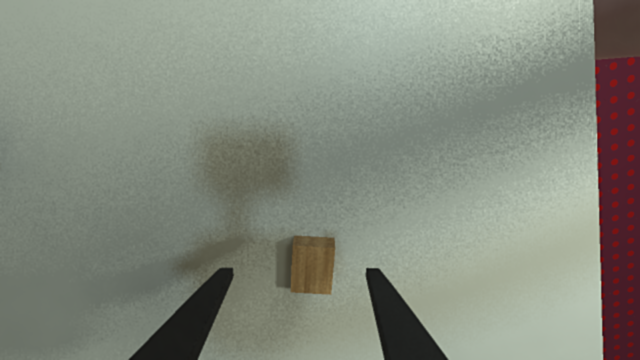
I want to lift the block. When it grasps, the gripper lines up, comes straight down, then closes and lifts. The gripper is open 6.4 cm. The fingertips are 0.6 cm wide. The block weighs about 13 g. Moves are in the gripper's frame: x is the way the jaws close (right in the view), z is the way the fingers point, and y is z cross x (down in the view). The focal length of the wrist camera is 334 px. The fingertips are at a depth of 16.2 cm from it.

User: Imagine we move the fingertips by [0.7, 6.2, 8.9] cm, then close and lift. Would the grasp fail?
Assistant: No.

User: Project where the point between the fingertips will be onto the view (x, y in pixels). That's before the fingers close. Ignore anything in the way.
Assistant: [316, 279]
